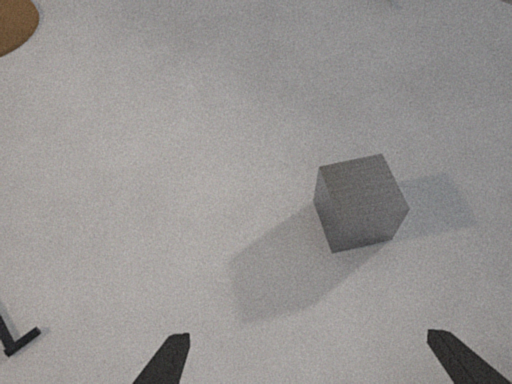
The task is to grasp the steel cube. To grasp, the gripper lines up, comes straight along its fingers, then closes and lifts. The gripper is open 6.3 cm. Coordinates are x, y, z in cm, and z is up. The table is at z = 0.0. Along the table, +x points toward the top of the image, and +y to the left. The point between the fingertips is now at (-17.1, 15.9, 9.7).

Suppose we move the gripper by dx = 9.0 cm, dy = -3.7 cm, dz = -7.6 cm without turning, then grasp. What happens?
It's held firmly, and lifts cleanly.
